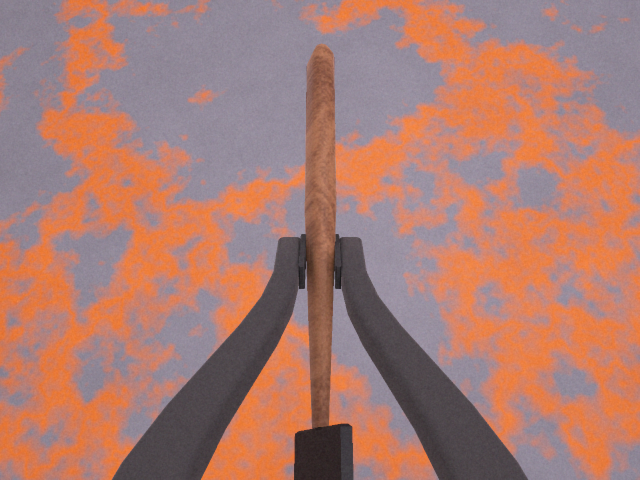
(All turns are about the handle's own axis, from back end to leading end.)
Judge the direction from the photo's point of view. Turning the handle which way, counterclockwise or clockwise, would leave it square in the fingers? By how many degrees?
counterclockwise, 20°

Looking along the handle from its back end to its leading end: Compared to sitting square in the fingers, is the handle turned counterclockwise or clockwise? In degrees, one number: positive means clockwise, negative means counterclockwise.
20

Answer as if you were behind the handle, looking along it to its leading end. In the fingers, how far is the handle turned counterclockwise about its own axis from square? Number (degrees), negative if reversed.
-20

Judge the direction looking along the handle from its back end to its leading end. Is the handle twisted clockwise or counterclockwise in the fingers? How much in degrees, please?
clockwise, 20°
